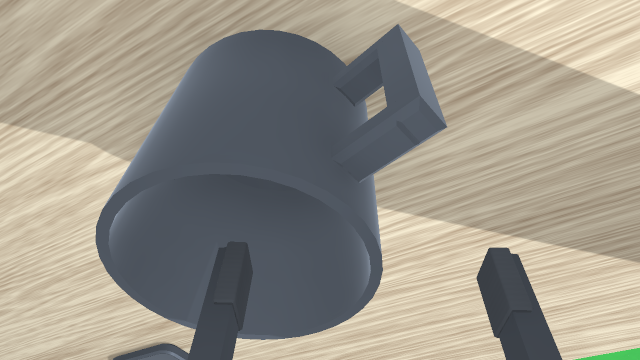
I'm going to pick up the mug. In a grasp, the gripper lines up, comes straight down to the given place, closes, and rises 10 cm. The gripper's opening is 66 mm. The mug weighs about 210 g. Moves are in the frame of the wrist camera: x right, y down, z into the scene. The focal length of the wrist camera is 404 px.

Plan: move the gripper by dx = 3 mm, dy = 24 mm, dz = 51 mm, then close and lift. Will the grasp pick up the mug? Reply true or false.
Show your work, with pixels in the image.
Open fingertips: (279, 292) and (439, 296)
Their height above the table: 56 mm
Way in: a finger hits the mug at (257, 338).
Answer: false

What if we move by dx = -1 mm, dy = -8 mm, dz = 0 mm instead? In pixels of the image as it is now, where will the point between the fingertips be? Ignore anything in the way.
(360, 230)

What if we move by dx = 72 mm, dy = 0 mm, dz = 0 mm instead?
(616, 260)
